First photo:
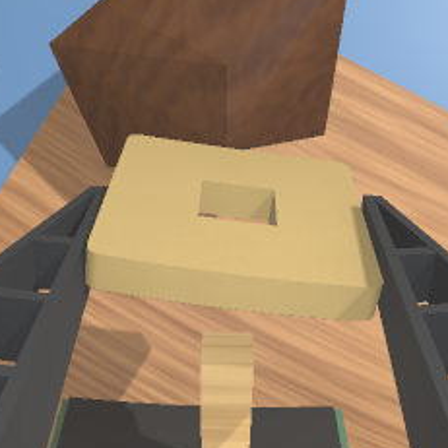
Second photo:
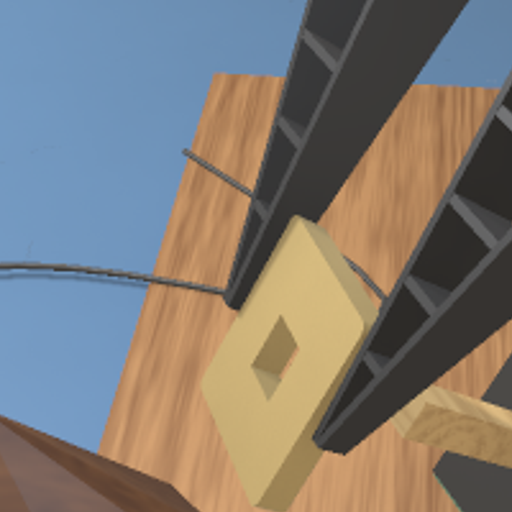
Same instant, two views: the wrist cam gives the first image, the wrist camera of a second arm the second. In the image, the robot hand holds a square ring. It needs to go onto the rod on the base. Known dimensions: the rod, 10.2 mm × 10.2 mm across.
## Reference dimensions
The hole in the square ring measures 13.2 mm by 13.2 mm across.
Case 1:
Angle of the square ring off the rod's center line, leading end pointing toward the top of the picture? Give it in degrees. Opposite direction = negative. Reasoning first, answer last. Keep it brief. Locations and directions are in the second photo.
Leading end at (303, 368)
10 mm back along its center line: (260, 353)
If it were straight, that would be at (262, 355)
The difference has a component of 2.0 px toward the top of the picture
At about 5.02 px/mm, that's 2.0 / 5.02 = 0.4 mm
Its rear end leans asin(0.4 / 10) = 2° that way, so its leading end points toward the bottom of the picture
Answer: -2
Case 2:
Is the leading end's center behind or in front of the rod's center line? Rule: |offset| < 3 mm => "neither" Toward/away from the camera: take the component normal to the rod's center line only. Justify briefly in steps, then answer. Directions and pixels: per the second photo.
The second photo: leading end at (303, 368), rod at (404, 407)
The first photo: leading end at (232, 234), rod at (227, 348)
Let g be the gap along the axis, d the offset away from the second photo's camera, and s the offset downward in the second photo
s ≈ -1.6 mm
In the second photo it looks 21.8 mm out along the axis: 0.77 g + 0.64 d = 21.8
In the first photo it looks 0.4 mm across the axis (right is positive): 0.9 d - 0.44 s = 0.4
Solving: g = 28.6 mm, d = -0.3 mm
Answer: neither
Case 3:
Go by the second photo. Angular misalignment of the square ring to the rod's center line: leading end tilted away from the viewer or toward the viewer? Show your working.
If it were straight, the square ring would be seen about 55° from end-on
It's seen about 62° from end-on
Its rear end leans 62 - 55 = 7° away from the viewer, so its leading end points toward the viewer
Answer: Toward
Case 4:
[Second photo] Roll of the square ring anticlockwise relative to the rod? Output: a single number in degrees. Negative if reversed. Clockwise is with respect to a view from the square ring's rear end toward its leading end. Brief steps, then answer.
Across its leading end, its midline runs from (253, 452) to (357, 278)
Matched to the rod, that would run from (254, 453) to (357, 277)
So it's rolled about 1° clockwise
Answer: -1
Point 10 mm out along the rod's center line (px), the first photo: (228, 310)
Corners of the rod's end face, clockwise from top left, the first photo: (202, 331), (252, 333), (253, 365), (200, 364)
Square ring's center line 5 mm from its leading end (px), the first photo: (236, 211)
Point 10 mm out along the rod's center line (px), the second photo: (370, 396)
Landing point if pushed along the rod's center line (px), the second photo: (407, 400)
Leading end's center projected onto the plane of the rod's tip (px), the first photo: (229, 353)
